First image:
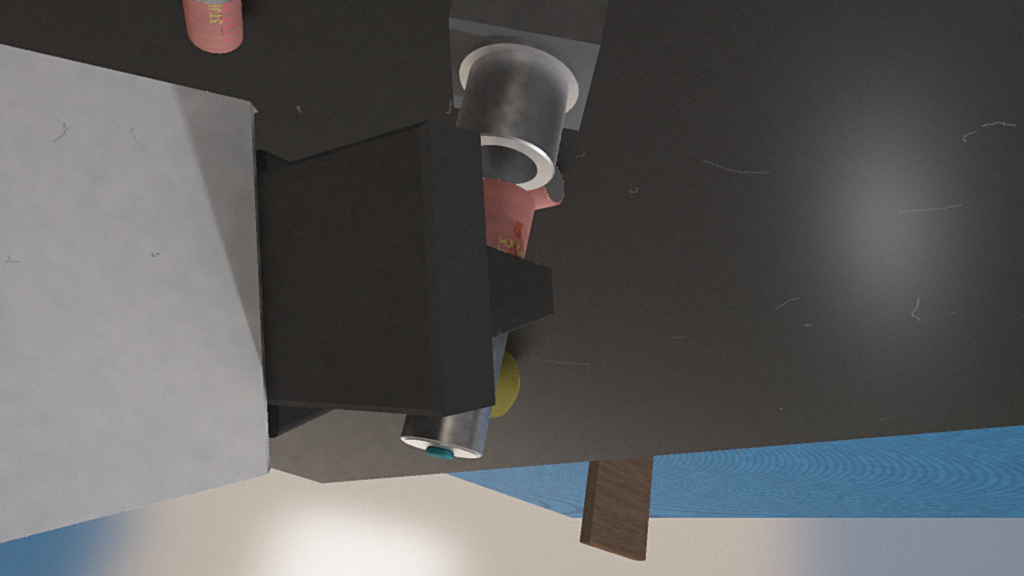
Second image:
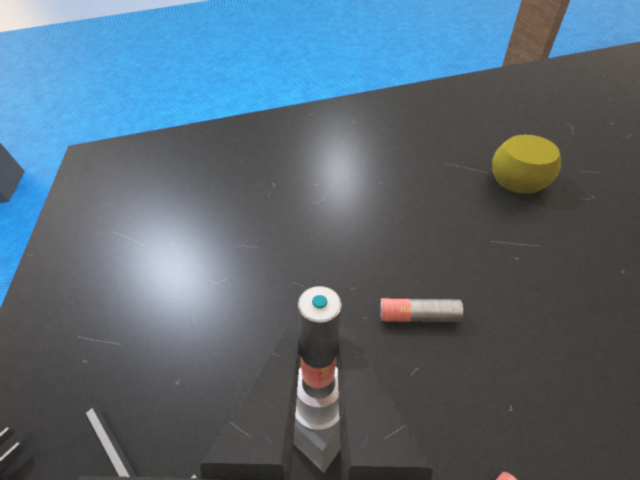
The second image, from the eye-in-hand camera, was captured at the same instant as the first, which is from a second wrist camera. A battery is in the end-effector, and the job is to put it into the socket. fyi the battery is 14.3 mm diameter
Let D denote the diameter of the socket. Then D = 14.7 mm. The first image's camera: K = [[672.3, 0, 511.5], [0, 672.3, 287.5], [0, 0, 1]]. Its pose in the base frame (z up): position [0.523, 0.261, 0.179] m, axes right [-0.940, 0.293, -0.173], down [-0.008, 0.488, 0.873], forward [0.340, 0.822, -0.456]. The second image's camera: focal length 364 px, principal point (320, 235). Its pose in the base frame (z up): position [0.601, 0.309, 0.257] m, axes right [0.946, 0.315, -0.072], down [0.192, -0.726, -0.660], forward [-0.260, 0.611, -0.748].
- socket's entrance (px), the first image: (501, 165)
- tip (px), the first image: (500, 196)
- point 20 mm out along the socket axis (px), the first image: (481, 256)
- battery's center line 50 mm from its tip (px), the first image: (440, 449)
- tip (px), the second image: (318, 371)
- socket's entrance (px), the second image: (318, 381)
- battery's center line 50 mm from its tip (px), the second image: (319, 302)
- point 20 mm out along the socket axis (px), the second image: (319, 358)
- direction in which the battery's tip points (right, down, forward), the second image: [-0.01, 0.72, 0.70]
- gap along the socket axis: 6.5 mm
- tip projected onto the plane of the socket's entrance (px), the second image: (318, 379)
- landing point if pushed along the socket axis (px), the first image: (506, 168)

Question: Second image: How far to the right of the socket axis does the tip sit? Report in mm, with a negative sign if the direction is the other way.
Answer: -0.3

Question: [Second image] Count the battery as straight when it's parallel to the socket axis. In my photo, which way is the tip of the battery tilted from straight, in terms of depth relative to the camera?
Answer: Away from the camera

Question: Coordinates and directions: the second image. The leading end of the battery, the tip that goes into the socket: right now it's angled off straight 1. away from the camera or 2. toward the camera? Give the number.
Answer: 1

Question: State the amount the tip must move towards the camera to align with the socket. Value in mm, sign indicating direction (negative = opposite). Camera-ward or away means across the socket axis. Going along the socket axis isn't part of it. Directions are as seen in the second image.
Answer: 1.2

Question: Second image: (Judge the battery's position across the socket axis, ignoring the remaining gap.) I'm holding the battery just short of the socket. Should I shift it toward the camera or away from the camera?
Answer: I should shift it toward the camera.
